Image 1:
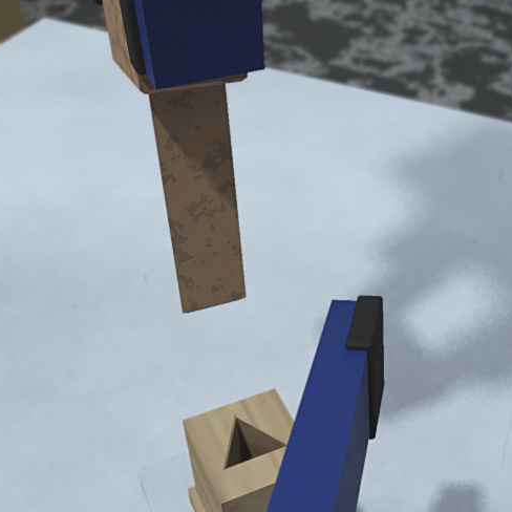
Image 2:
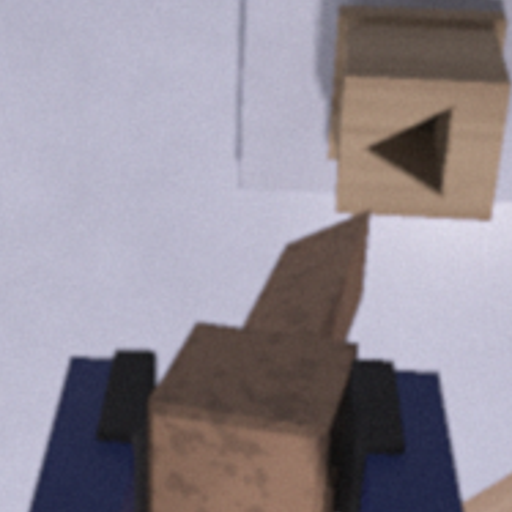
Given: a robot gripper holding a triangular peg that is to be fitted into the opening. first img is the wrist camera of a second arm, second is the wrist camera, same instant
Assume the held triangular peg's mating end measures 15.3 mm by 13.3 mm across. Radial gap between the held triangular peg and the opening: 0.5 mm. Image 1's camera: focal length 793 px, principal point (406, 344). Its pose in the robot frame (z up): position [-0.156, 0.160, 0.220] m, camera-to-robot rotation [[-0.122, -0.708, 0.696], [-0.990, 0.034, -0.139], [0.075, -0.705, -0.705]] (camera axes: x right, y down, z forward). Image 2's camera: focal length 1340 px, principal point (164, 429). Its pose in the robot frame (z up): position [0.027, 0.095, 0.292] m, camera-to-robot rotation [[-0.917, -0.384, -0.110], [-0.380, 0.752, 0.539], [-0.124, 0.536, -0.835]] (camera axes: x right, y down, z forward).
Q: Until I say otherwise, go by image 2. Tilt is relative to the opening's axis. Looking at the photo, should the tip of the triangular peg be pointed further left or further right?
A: It should be pointed further left.
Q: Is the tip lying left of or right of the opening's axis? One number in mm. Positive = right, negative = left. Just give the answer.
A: -14.0
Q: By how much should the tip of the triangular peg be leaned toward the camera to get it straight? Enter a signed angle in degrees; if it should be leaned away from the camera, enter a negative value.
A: 3°
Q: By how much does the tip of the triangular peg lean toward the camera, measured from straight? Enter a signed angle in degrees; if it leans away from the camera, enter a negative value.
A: -3°
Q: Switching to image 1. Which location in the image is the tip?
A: (209, 299)
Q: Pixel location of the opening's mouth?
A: (249, 442)
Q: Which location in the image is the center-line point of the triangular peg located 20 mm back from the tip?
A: (199, 223)
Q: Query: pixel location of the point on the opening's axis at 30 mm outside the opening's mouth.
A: (241, 363)
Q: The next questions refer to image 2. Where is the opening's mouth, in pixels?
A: (420, 151)
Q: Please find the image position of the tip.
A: (340, 248)
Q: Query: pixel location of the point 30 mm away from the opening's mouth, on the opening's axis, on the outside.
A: (426, 216)
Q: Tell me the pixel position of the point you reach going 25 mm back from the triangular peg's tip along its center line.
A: (313, 311)
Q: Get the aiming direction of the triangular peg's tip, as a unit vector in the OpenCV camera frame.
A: [0.27, -0.48, 0.83]
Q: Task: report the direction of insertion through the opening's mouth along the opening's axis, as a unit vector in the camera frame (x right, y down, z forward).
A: [0.12, -0.54, 0.84]
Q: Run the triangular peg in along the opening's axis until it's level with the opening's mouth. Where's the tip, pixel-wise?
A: (343, 157)
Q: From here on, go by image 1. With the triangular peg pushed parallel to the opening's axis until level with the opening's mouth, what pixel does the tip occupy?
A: (223, 408)
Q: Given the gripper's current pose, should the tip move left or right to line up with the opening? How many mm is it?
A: 5.7 mm right
